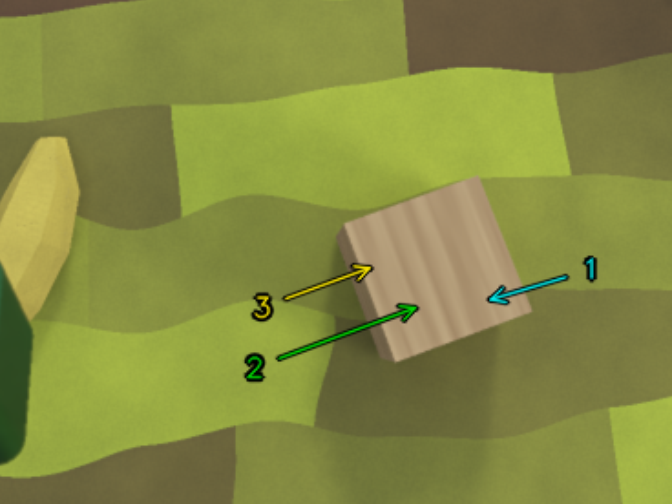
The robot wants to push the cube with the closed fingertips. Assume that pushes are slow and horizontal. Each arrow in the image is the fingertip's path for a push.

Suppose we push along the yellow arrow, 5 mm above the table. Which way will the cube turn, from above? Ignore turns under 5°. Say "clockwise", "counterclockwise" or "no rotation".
clockwise
